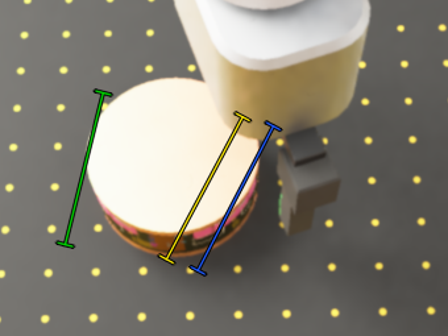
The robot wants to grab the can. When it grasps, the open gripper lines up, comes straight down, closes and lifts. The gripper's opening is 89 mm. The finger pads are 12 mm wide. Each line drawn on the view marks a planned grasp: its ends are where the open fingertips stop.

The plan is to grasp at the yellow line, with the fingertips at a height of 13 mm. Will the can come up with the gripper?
Yes
